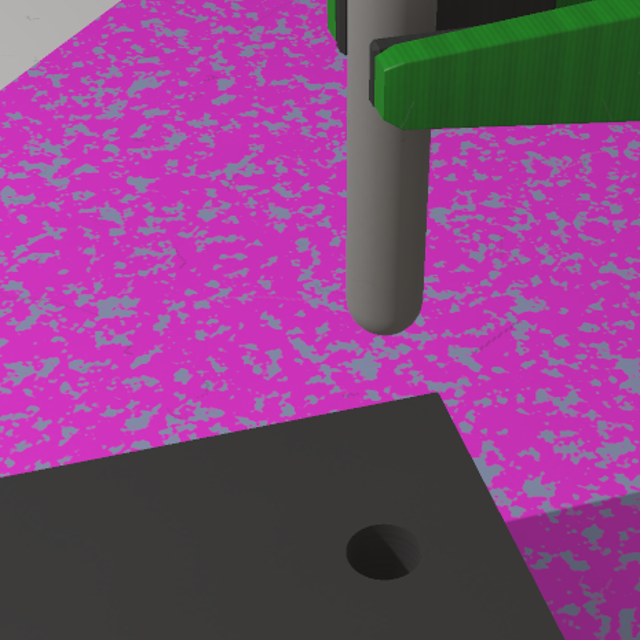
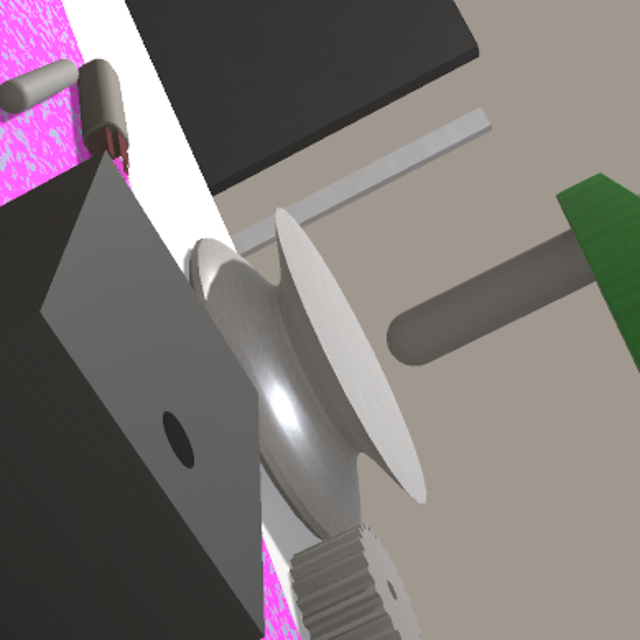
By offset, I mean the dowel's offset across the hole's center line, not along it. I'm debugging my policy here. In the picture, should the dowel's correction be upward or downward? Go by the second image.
Upward
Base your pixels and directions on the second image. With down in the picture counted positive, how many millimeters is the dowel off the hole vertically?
2.1 mm
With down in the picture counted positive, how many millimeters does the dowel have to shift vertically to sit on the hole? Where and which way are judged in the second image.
-2.1 mm
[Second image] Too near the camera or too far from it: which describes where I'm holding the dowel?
Too far from it.
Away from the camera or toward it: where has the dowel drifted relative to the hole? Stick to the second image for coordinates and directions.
Away from it
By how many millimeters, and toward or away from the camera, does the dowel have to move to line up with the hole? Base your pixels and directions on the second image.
1.1 mm toward the camera.
